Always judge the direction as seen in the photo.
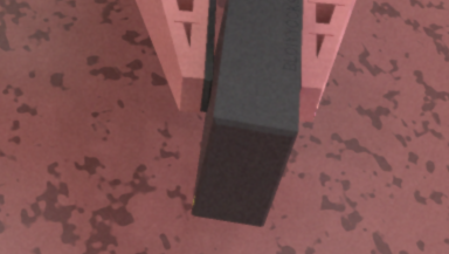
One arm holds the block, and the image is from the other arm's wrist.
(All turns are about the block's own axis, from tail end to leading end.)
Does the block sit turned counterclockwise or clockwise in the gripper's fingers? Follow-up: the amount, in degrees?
3 degrees clockwise
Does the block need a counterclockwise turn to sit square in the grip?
yes
